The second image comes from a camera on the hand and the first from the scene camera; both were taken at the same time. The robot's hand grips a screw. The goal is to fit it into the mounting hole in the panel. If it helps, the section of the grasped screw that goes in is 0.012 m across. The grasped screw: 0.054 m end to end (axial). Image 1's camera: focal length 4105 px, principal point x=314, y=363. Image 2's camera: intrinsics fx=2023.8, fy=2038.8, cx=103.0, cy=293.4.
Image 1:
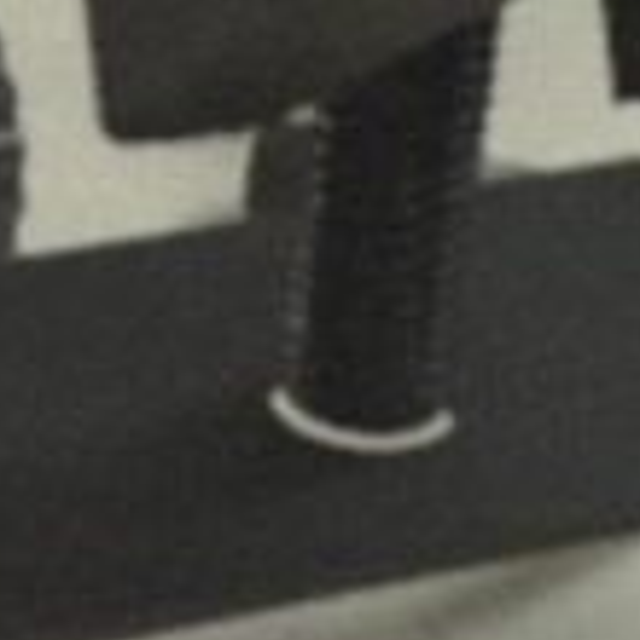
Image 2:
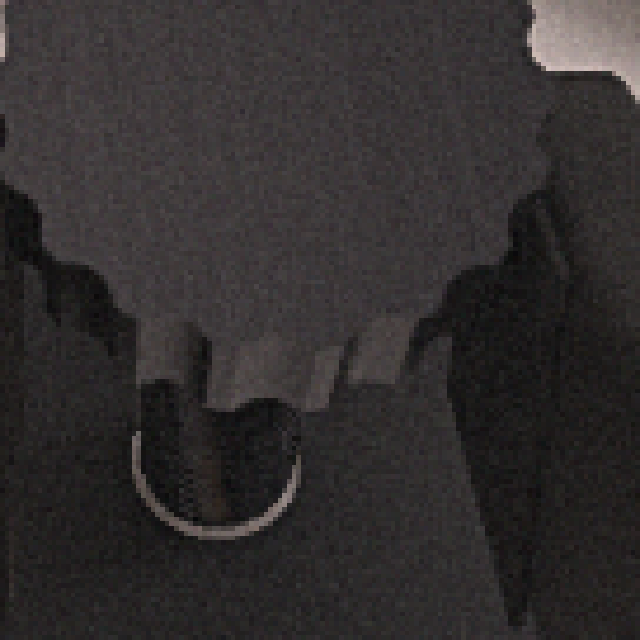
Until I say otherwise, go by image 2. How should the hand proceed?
It's lined up and straight, so slide it straight in.
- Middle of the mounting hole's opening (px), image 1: x=363, y=398
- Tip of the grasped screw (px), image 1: x=364, y=396
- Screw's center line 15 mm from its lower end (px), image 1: x=388, y=206
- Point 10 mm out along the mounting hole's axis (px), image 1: x=379, y=272
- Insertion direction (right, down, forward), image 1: [-0.10, 0.86, 0.50]
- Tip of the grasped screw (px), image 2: x=216, y=456
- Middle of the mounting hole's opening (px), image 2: x=216, y=455
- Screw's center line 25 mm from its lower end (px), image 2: x=236, y=321
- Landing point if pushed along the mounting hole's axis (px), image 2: x=216, y=457
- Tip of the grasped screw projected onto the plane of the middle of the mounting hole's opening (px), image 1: x=363, y=398
